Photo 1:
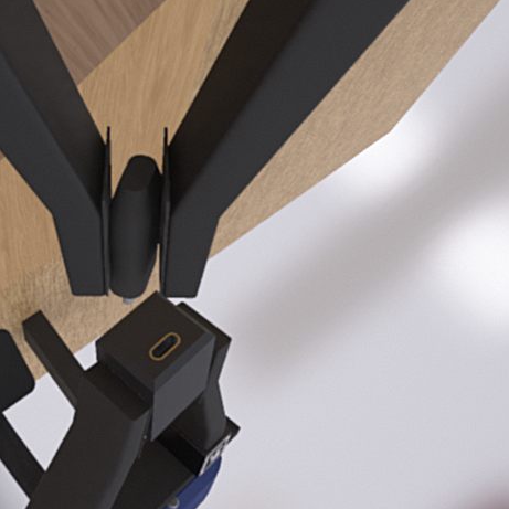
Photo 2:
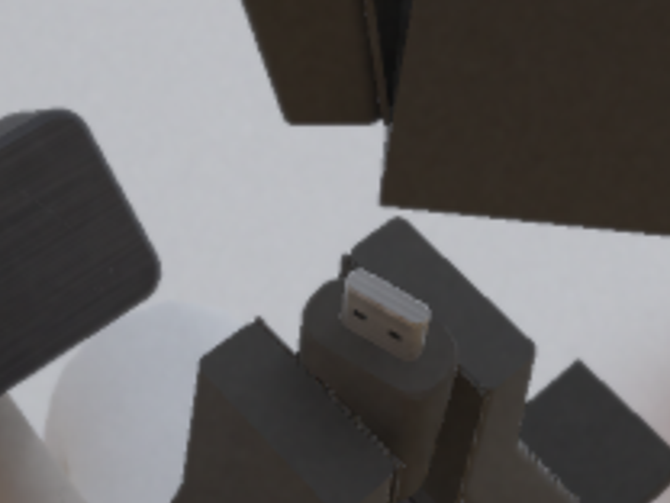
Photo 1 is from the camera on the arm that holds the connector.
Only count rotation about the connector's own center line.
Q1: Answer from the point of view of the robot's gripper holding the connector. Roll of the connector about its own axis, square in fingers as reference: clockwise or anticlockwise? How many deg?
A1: 17 degrees clockwise
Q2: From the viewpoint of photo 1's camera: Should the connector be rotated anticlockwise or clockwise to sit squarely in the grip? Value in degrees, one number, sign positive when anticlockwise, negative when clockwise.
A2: +17
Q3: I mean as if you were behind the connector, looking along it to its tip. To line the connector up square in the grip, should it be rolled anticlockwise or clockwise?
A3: anticlockwise
